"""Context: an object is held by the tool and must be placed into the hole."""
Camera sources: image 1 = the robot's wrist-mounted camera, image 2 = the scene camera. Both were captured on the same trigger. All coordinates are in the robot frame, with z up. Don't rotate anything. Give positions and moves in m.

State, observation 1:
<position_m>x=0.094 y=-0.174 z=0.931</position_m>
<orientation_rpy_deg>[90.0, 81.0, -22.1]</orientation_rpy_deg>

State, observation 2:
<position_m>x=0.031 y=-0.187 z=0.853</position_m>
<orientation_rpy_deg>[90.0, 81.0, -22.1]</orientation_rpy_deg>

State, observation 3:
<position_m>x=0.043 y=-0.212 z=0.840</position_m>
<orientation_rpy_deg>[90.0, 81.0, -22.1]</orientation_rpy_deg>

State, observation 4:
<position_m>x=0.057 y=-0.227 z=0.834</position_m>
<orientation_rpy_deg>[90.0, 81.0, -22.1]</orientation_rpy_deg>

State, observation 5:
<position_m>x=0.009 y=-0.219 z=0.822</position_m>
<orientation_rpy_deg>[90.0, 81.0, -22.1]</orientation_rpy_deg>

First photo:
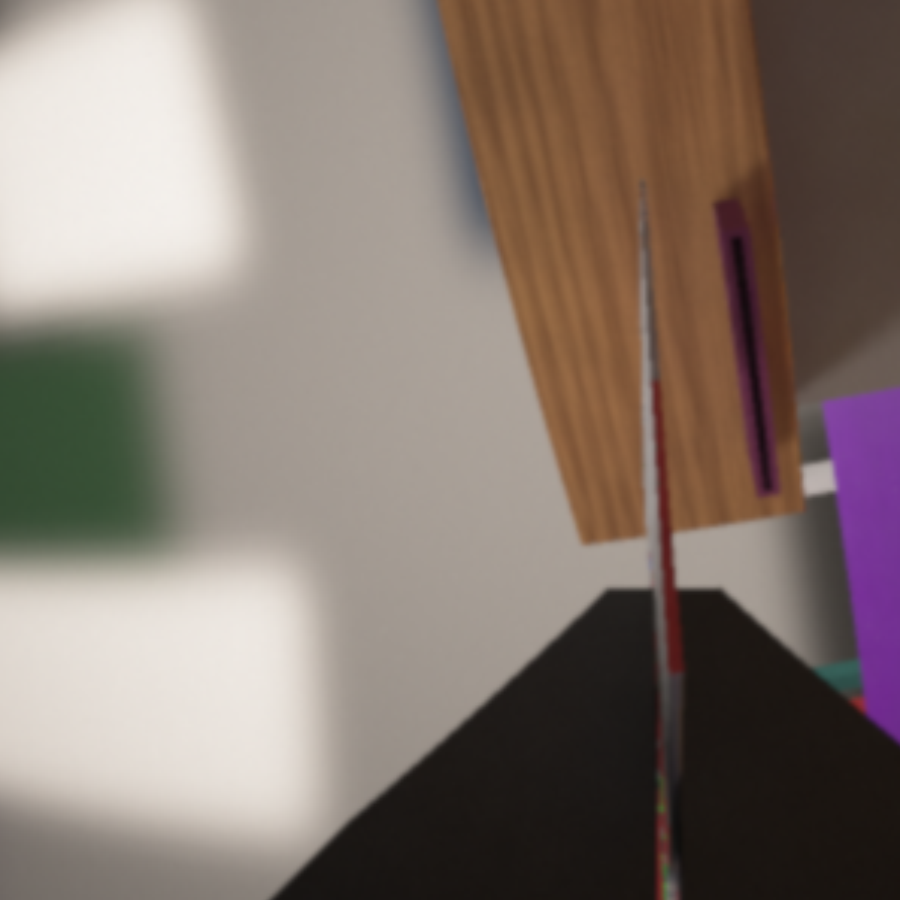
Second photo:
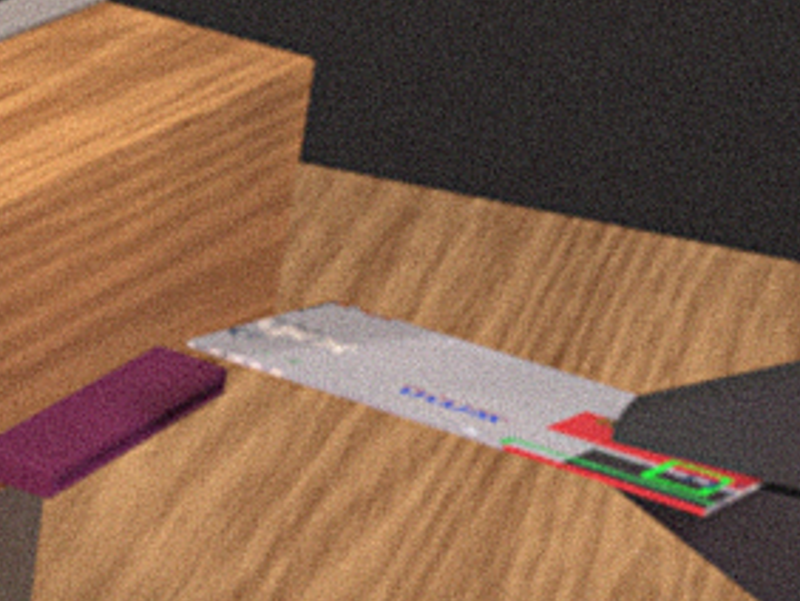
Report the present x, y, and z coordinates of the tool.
x=0.009 y=-0.219 z=0.822
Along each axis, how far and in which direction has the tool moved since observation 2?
x=-0.022 y=-0.032 z=-0.031
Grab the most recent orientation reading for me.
[90.0, 81.0, -22.1]
